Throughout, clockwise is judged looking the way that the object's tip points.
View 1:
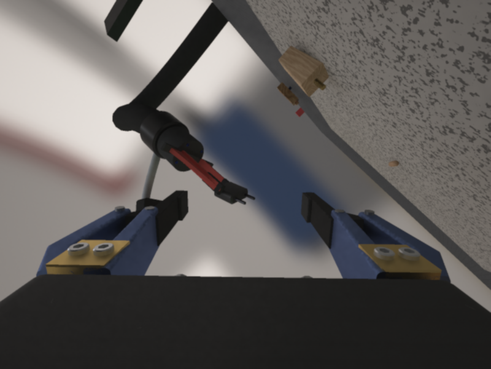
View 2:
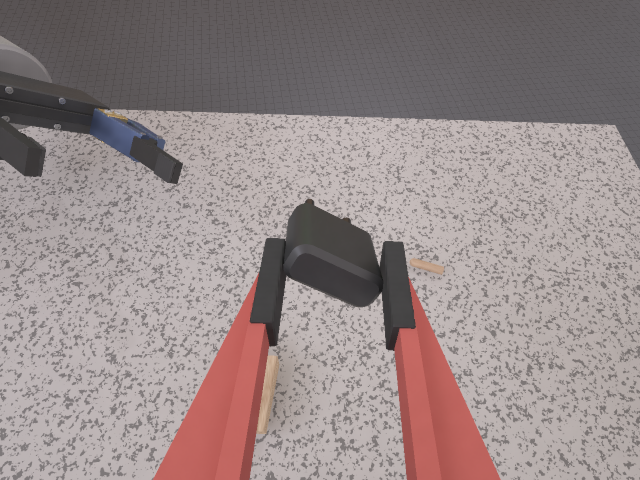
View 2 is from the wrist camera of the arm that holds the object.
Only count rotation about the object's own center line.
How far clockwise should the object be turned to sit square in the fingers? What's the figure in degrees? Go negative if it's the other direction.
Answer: -29
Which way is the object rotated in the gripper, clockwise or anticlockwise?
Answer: Clockwise
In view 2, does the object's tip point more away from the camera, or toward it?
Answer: Away
